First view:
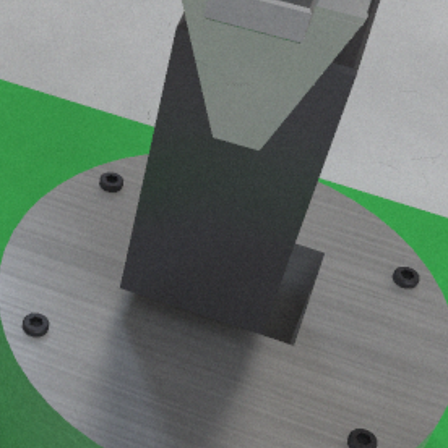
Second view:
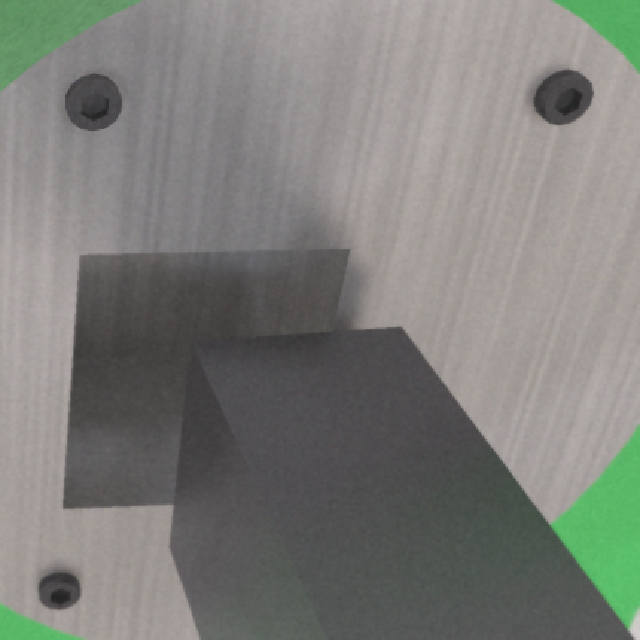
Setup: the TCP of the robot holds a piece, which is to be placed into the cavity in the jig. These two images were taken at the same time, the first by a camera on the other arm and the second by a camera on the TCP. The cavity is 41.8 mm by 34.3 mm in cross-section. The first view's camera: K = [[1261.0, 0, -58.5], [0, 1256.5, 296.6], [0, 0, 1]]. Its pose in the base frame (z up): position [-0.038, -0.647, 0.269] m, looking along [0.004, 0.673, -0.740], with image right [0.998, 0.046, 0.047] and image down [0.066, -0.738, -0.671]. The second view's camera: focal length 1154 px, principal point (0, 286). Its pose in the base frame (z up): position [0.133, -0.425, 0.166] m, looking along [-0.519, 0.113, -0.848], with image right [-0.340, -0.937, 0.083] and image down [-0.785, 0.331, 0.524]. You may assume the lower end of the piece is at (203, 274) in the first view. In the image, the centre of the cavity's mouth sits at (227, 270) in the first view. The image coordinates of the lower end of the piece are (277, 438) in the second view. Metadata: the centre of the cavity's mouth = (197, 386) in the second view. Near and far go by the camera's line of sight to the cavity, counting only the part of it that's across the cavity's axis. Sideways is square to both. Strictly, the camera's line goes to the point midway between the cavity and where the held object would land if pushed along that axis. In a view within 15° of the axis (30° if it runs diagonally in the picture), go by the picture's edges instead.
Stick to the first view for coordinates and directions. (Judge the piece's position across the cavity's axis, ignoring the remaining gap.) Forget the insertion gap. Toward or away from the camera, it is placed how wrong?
Too much toward the camera
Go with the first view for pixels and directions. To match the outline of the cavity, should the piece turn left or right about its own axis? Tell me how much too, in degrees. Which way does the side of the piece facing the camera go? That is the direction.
Left, 1°
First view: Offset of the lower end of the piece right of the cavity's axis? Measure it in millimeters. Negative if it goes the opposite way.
-5
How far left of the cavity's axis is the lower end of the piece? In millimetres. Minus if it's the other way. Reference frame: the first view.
5
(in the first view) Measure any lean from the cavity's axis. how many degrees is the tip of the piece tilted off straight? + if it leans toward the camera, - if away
-2°
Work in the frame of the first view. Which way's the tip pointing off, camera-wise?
Away from the camera.
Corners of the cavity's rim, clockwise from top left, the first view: (167, 201), (325, 253), (294, 346), (126, 288)
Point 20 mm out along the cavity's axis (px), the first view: (245, 212)
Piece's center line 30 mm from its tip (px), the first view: (229, 186)
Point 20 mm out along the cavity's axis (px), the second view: (235, 487)
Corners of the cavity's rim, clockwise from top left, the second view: (79, 254), (350, 248), (297, 499), (62, 509)
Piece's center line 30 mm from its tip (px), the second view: (364, 610)
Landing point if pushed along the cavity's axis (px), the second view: (264, 411)
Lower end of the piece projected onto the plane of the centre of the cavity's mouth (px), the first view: (199, 290)
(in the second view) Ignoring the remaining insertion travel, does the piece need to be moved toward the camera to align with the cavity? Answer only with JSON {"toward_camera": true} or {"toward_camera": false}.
{"toward_camera": true}
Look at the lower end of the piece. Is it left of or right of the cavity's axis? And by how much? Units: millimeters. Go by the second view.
Right, 7 mm
